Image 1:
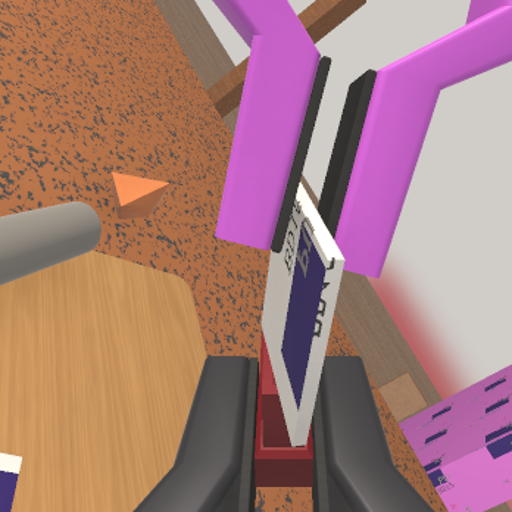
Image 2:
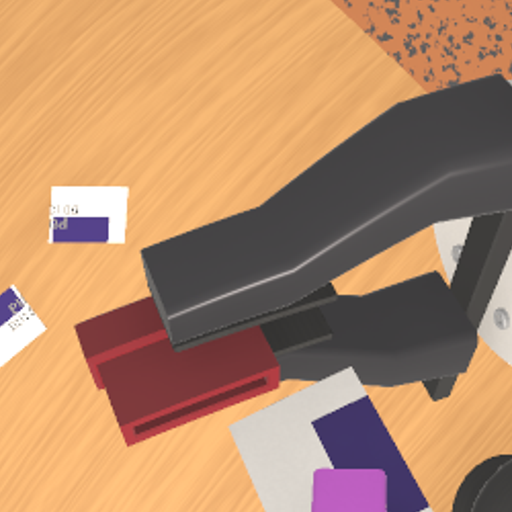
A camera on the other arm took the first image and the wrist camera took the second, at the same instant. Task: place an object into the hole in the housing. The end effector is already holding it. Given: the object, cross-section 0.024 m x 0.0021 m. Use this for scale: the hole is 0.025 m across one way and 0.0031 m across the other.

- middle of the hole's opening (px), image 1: (283, 328)
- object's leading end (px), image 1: (280, 377)
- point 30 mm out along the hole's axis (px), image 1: (283, 196)
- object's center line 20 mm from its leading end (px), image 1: (296, 277)
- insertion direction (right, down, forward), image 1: [0.00, 0.91, 0.42]
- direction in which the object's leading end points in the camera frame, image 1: [-0.12, 0.91, 0.39]
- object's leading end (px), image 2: (290, 398)
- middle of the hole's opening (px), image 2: (202, 406)
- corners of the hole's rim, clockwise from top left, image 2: (133, 428), (267, 376), (267, 385), (137, 436)
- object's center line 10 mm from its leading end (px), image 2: (312, 441)
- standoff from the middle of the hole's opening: 4.5 mm
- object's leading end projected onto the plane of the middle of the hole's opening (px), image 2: (280, 378)
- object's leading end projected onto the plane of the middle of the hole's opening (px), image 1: (280, 395)

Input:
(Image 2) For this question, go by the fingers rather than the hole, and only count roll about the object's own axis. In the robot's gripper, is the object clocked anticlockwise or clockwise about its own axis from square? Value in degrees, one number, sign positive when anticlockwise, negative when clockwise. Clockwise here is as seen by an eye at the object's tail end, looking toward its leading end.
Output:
15

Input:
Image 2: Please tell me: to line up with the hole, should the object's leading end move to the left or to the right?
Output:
left

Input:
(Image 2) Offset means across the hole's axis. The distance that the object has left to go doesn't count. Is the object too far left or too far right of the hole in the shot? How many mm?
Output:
Right, 14.6 mm

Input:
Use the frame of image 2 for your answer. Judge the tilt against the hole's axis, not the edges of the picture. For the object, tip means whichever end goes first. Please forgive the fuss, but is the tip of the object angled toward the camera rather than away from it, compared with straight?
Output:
No

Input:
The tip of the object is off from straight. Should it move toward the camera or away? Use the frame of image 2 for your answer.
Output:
toward

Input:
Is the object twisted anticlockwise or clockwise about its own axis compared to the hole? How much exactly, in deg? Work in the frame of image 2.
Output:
13 degrees anticlockwise

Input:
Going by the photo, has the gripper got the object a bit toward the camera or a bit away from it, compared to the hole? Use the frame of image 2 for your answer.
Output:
A bit away from the camera, 3.3 mm.

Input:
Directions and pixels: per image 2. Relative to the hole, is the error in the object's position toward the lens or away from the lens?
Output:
Away from the lens

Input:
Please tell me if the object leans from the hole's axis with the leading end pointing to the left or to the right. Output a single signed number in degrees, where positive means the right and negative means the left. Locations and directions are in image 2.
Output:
1

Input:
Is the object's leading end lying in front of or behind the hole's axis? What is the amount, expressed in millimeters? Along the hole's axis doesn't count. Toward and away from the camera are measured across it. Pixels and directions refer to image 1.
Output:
15.0 mm in front
